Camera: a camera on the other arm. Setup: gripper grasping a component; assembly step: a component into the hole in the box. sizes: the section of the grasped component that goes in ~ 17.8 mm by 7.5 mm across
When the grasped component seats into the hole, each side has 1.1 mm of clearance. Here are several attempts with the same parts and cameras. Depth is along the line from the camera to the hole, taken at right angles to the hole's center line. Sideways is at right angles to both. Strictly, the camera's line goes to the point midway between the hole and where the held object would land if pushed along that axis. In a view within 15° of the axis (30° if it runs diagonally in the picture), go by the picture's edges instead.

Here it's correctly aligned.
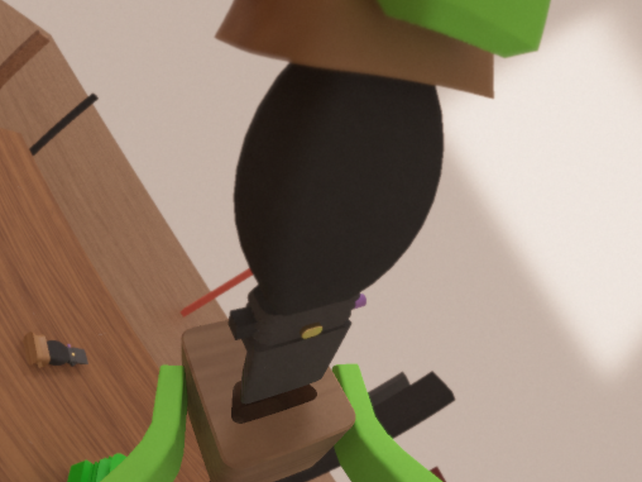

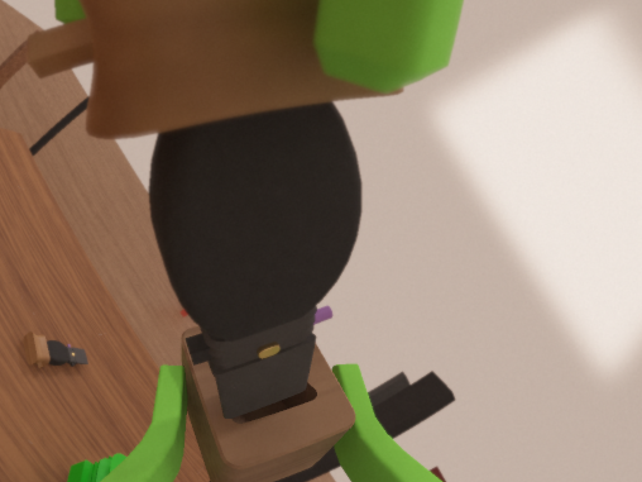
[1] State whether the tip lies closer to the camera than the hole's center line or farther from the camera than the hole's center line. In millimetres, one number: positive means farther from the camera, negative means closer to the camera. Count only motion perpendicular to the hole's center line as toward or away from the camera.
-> -2.2

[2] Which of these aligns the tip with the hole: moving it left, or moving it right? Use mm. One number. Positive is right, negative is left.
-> 2.1

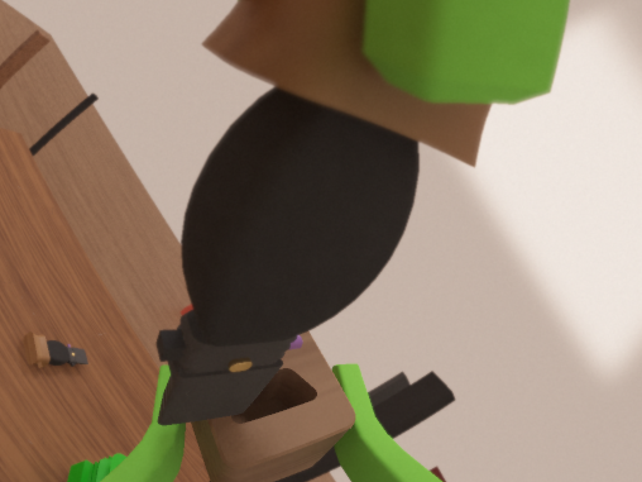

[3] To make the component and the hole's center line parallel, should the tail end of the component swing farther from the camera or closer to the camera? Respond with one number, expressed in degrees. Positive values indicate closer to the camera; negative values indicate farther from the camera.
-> 5

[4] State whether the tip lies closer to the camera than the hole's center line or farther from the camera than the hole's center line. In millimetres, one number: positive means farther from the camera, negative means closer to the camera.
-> -8.5

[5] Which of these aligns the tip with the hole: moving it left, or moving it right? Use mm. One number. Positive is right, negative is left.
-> 13.9

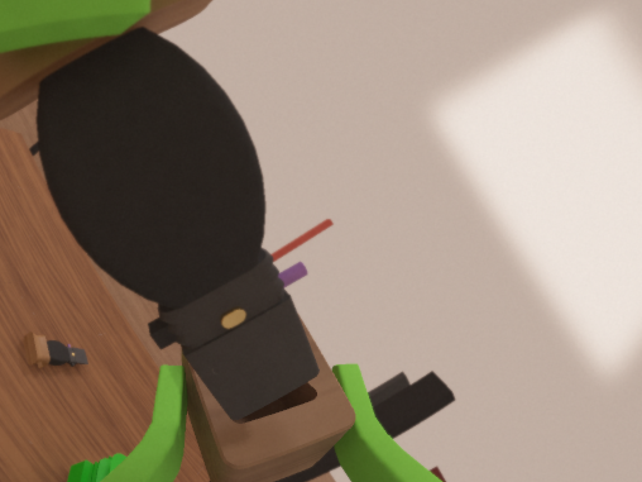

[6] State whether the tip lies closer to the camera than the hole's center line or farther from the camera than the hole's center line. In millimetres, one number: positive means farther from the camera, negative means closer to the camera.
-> -5.1

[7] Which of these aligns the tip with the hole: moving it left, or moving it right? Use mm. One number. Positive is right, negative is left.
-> 0.5

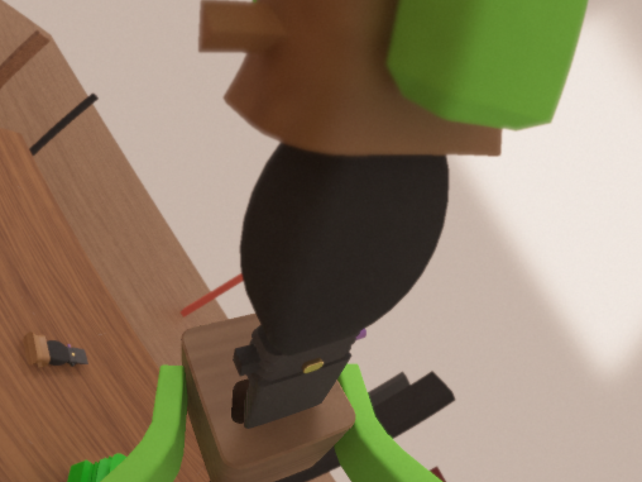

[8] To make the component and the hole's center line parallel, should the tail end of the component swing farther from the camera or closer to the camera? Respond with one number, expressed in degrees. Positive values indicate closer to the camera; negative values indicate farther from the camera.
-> 0

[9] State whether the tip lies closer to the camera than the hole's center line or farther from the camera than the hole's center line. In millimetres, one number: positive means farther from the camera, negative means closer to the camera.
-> -2.3

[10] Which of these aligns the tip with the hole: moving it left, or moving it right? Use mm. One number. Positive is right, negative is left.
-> -2.3

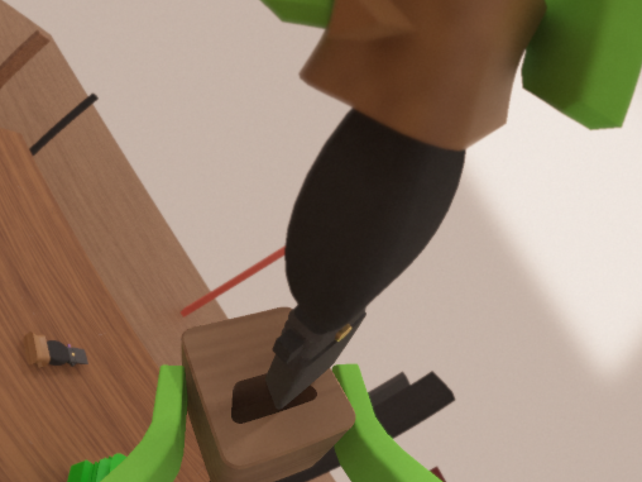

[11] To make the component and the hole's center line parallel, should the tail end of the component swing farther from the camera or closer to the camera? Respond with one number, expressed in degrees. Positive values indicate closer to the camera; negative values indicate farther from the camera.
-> -2

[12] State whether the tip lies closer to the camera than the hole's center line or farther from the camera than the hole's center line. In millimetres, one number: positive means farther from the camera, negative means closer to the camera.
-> 3.9

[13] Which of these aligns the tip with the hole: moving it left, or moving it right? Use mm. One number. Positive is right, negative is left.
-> -3.5

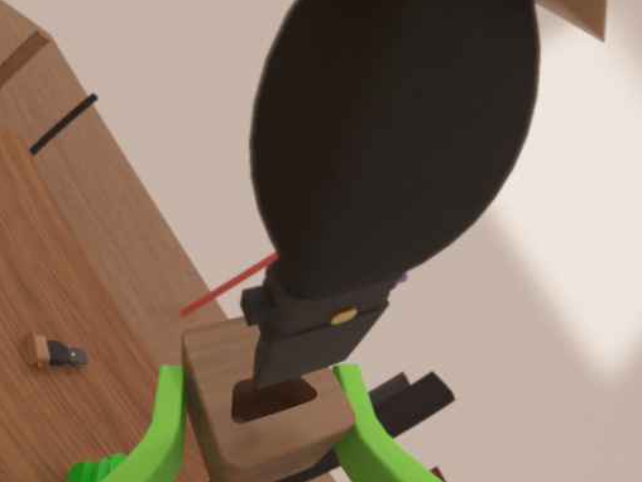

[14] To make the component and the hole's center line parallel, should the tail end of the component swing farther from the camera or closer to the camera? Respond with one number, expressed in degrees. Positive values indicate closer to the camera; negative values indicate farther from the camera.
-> -9

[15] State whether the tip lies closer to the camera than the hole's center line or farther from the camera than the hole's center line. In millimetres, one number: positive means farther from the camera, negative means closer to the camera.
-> -1.8

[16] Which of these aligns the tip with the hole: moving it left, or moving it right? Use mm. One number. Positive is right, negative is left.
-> -1.7

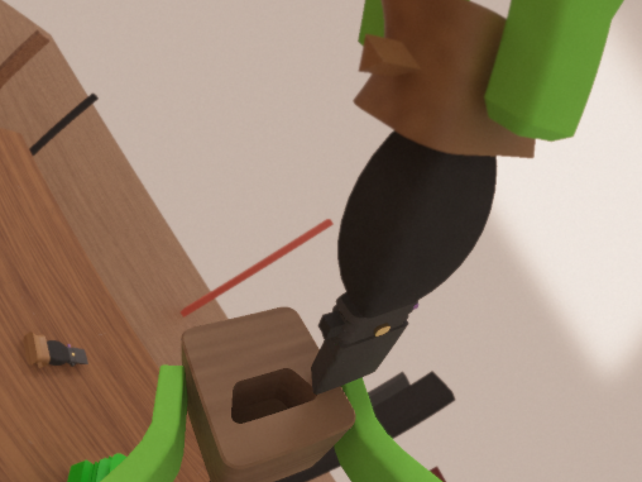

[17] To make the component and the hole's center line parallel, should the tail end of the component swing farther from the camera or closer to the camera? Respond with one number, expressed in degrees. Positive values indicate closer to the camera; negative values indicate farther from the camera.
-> 0

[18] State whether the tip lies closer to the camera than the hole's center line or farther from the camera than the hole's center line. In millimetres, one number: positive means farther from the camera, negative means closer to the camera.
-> 13.3

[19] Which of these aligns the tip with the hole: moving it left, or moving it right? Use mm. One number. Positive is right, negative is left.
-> -11.5
